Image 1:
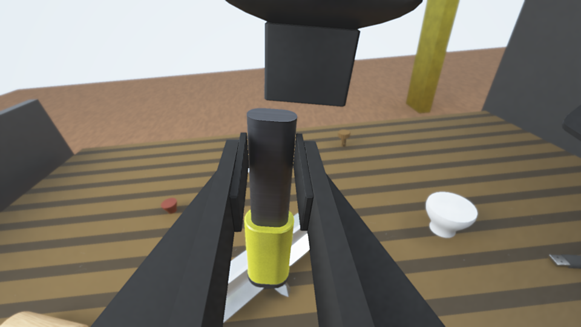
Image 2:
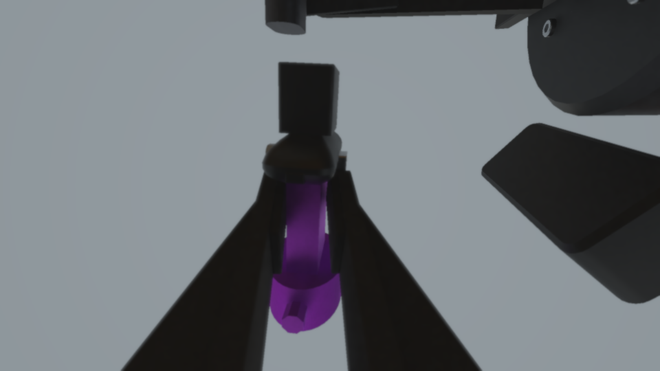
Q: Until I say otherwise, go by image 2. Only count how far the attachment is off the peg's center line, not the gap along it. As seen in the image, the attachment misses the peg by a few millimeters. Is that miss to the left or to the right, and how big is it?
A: To the right, 7.7 mm

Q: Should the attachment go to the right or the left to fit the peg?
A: It should go to the left.

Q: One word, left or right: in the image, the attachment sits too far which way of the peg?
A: right

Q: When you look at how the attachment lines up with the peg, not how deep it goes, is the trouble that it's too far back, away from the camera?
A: No

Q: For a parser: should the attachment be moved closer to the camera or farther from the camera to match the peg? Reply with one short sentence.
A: It should be moved farther from the camera.

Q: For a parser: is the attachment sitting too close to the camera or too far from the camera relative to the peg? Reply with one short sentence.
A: It is too close to the camera.
